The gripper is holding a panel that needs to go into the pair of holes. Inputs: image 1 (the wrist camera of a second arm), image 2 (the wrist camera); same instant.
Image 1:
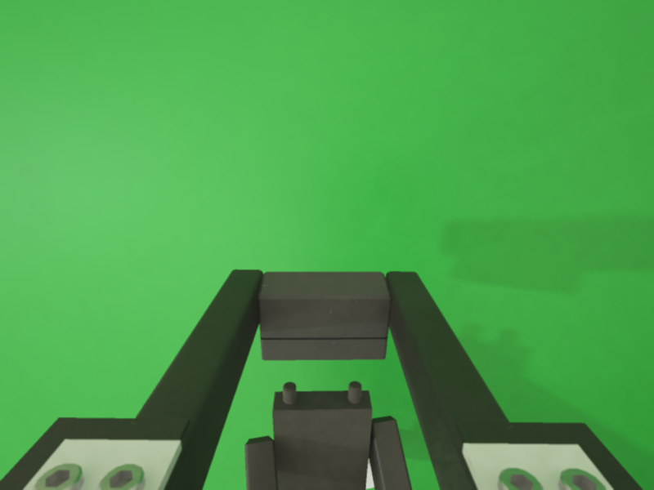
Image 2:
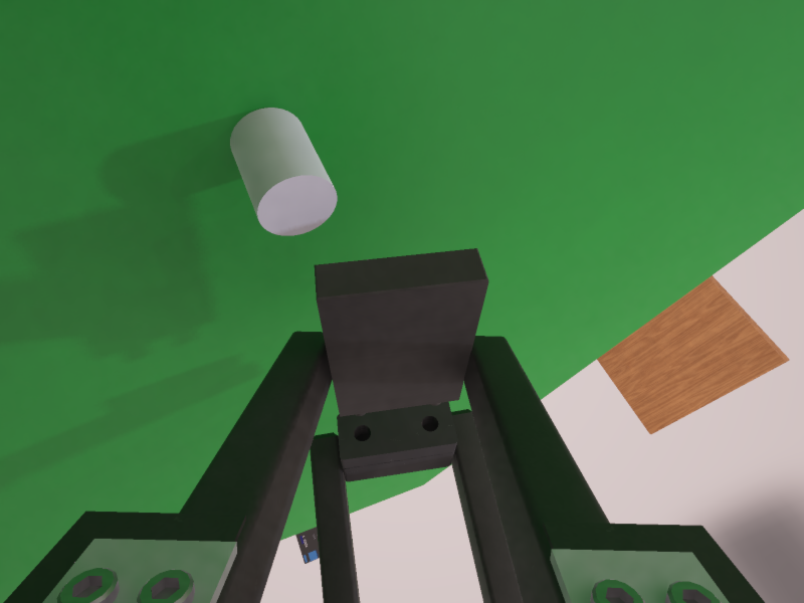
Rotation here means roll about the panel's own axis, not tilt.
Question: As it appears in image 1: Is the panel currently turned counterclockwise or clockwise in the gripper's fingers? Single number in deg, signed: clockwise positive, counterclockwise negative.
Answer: +10
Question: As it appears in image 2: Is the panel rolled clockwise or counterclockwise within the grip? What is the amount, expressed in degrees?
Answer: Counterclockwise, 10°
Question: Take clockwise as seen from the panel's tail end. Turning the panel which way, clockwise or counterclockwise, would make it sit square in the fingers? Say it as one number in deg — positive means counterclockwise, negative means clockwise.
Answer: -10
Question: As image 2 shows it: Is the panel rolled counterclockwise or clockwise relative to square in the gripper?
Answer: Counterclockwise
